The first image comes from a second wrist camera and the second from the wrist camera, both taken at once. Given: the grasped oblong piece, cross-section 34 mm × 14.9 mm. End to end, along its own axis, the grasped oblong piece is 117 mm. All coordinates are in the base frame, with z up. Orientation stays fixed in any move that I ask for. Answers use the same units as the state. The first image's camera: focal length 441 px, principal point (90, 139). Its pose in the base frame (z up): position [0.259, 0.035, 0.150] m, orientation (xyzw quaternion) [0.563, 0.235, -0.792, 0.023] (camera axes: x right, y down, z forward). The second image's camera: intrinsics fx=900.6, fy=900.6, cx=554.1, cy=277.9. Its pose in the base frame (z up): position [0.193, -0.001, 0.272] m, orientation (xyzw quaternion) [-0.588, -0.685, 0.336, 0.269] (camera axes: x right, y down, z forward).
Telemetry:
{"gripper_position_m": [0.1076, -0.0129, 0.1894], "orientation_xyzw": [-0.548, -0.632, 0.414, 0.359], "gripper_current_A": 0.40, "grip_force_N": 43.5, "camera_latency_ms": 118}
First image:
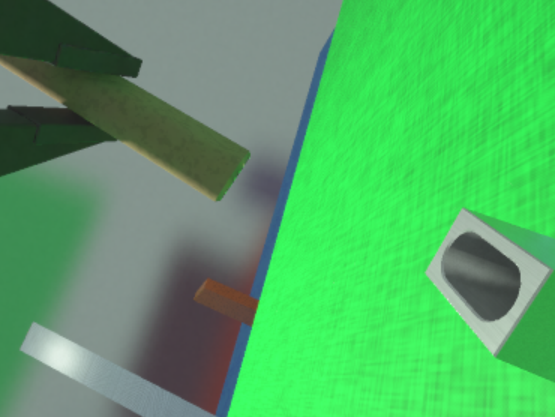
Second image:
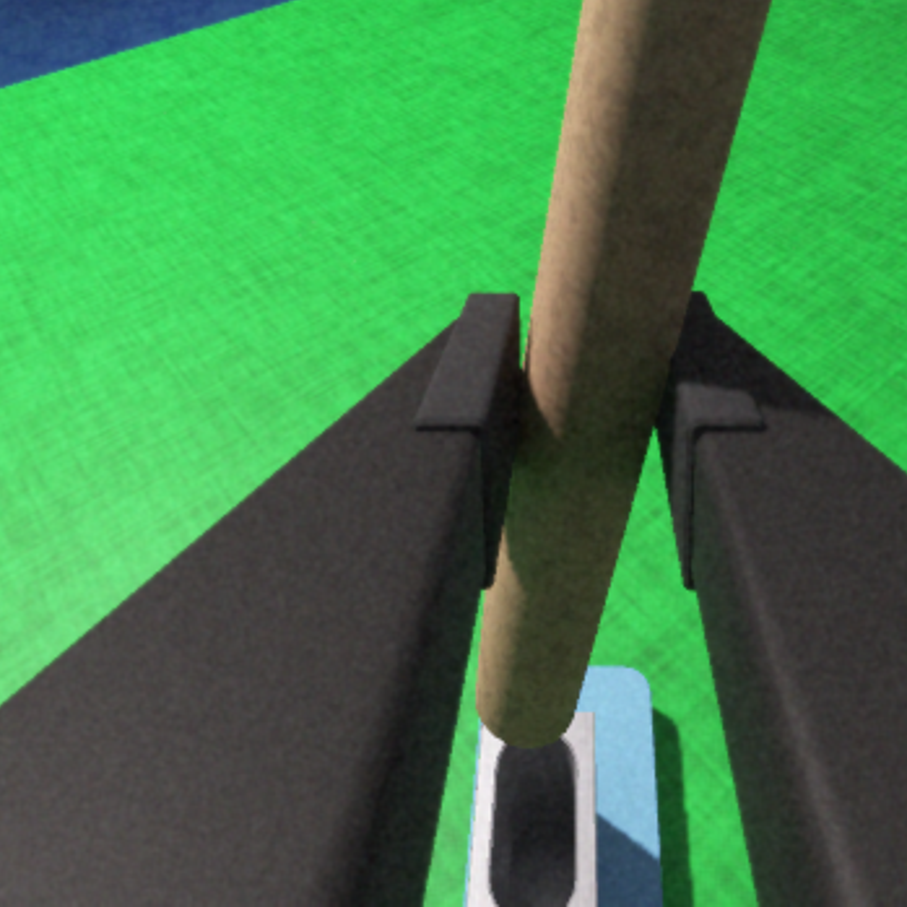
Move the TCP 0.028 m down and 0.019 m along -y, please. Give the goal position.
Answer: [0.1076, -0.0319, 0.1614]
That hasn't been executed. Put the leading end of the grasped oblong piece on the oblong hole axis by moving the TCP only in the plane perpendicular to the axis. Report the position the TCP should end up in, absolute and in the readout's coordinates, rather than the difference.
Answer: [0.1077, -0.0145, 0.1894]
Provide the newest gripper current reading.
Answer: 0.40 A
